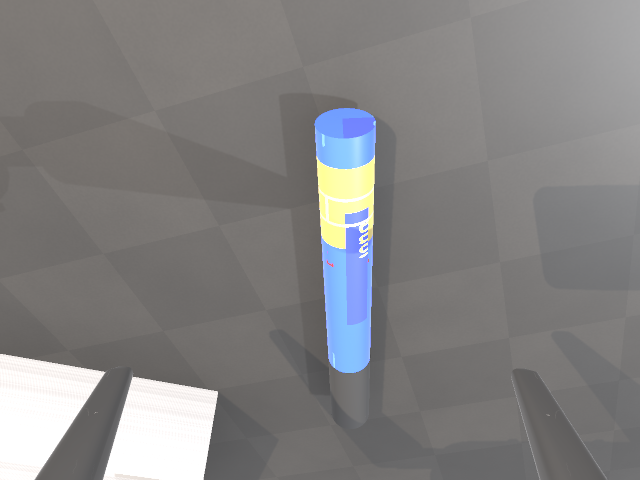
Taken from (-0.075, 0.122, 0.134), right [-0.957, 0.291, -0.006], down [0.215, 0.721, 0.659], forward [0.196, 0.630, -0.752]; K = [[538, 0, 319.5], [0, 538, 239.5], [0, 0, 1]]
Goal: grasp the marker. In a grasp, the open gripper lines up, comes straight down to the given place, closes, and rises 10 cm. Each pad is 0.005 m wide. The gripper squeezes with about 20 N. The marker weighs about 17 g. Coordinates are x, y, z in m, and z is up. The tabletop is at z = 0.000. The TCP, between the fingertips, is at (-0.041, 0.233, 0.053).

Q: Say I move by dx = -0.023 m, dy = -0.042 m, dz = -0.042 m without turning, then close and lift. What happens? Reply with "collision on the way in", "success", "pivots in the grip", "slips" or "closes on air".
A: slips

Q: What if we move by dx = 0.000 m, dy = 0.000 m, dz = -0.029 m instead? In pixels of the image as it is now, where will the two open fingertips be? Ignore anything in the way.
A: (158, 288) and (485, 289)

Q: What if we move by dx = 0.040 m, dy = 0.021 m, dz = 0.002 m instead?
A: (46, 441) and (377, 442)

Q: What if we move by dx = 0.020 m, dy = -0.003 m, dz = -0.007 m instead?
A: (67, 354) and (427, 355)

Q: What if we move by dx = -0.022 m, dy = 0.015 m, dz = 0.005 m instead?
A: (230, 405) and (605, 407)
